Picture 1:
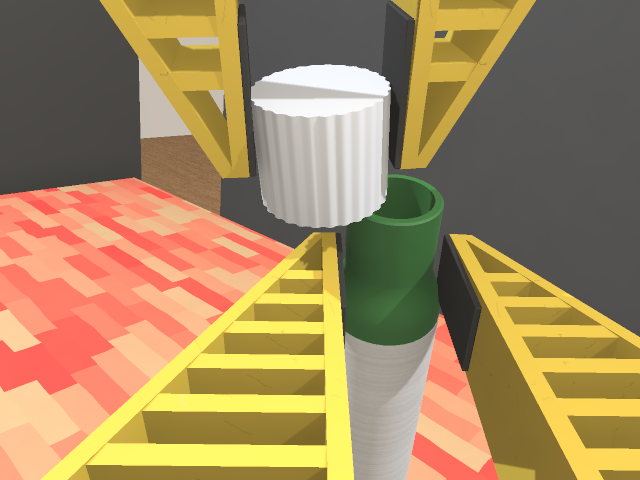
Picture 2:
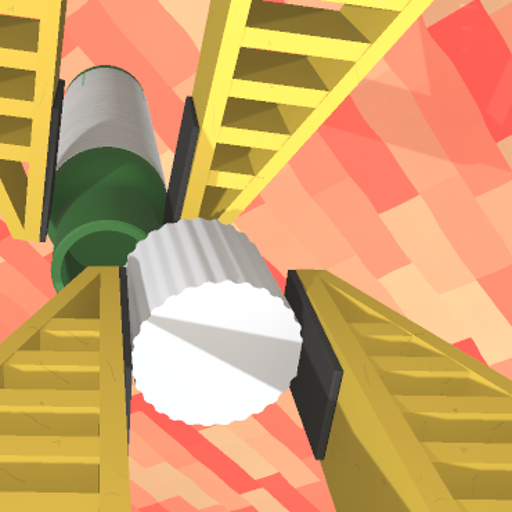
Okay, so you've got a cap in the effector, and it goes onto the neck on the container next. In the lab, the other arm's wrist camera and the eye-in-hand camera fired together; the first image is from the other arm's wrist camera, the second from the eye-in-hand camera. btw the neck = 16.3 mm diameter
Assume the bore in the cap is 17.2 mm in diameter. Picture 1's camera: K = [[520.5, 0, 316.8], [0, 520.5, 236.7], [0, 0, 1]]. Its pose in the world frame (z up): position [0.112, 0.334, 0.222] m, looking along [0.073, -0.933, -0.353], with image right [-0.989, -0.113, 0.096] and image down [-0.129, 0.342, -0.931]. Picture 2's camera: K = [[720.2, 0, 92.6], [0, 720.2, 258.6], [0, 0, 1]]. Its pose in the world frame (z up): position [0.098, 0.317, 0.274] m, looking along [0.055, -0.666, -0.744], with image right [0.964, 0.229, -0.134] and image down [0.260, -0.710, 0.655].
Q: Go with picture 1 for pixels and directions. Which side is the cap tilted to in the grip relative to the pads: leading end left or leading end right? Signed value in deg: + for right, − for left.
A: +3
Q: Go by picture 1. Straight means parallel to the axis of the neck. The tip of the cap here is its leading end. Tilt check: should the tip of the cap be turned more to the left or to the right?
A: left
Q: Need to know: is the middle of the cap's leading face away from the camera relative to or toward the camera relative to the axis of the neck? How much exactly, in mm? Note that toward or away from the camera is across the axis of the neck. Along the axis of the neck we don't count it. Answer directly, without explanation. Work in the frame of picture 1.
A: toward, 1.3 mm
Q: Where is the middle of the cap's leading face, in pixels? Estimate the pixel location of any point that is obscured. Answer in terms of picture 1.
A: (324, 191)
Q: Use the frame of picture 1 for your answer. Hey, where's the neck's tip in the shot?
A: (395, 197)
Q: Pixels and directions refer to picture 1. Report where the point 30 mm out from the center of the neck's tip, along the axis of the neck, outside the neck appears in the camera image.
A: (416, 8)
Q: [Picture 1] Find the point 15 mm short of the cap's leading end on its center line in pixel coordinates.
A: (320, 107)
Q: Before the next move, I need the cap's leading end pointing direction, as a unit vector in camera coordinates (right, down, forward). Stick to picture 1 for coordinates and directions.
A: [0.05, 0.80, 0.60]
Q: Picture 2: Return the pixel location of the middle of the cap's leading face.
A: (192, 285)
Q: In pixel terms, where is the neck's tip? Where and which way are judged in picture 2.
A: (107, 273)
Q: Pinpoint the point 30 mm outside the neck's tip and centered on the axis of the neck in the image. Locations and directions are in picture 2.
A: (109, 404)
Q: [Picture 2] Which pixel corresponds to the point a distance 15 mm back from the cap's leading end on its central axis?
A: (212, 343)
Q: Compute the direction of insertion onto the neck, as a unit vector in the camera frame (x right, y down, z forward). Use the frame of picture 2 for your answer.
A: [0.01, -0.45, 0.89]
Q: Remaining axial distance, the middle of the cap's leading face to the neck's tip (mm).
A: 1.0 mm
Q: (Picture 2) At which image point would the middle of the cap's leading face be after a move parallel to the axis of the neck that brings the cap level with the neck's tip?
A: (191, 281)
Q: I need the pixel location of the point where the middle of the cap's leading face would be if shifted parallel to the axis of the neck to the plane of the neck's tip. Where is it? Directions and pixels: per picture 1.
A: (324, 197)
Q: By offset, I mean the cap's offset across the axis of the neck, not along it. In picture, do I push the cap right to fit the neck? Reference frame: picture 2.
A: No
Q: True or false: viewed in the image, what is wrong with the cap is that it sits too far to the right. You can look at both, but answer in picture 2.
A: True
